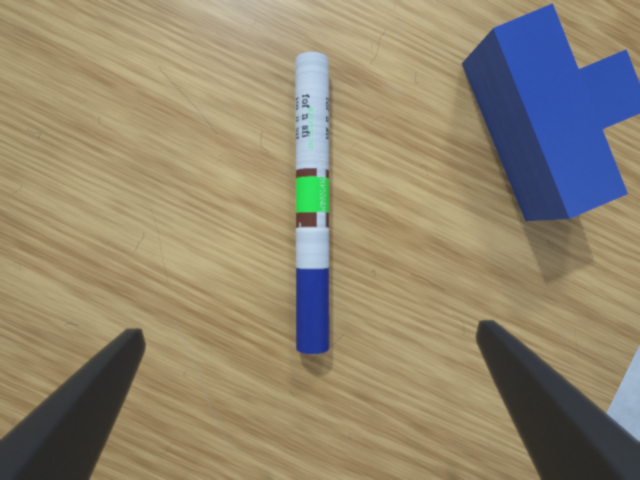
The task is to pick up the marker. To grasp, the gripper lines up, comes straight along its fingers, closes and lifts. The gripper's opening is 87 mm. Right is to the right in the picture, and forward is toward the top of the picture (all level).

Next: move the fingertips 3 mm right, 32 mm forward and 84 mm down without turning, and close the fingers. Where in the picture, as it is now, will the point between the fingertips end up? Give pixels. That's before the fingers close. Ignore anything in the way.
[318, 220]

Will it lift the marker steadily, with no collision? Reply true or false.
true
